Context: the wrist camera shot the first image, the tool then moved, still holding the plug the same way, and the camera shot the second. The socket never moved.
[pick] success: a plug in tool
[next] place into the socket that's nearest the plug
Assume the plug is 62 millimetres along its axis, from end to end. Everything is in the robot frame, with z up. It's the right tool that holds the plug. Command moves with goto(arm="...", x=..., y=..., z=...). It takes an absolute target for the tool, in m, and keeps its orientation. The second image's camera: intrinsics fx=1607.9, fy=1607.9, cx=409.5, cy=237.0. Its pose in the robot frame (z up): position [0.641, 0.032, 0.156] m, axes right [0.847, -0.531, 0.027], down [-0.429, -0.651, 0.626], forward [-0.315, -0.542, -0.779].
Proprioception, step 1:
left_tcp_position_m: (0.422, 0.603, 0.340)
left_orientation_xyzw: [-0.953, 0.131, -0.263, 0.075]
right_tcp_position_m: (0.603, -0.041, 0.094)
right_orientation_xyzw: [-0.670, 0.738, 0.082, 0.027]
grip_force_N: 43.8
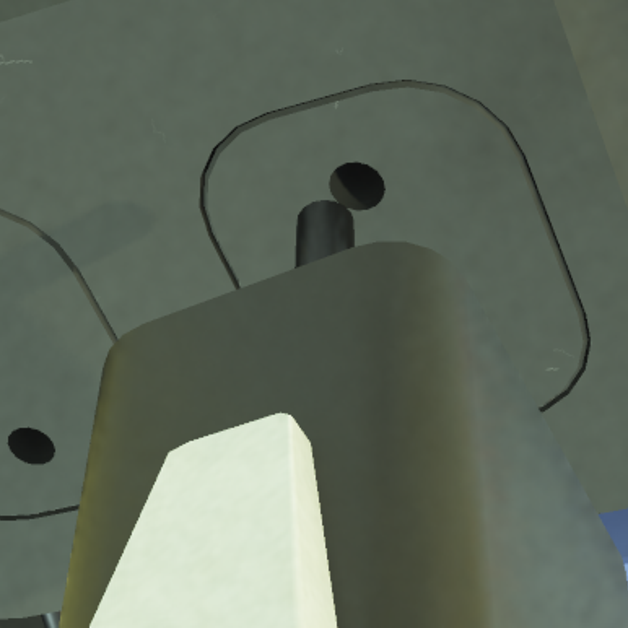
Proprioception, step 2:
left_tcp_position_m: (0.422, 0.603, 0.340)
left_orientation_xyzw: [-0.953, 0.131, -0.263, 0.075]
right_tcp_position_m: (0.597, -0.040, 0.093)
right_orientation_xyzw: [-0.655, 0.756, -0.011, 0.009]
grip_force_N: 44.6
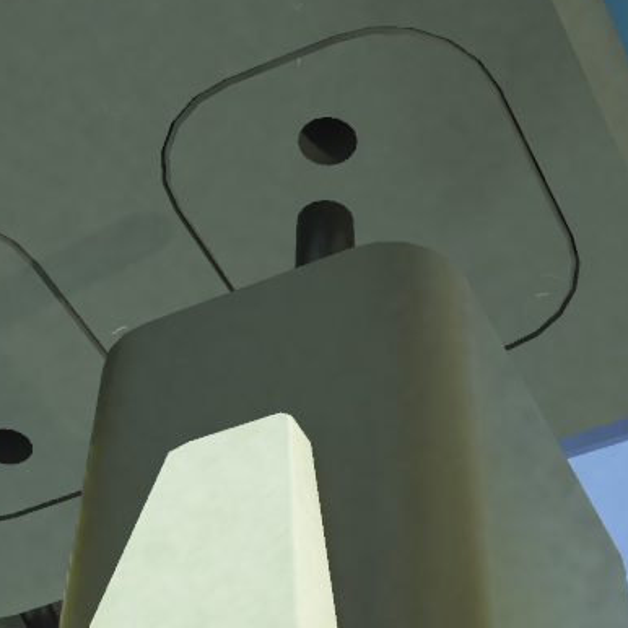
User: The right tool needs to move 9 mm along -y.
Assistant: goto(arm="right", x=0.597, y=-0.049, z=0.093)
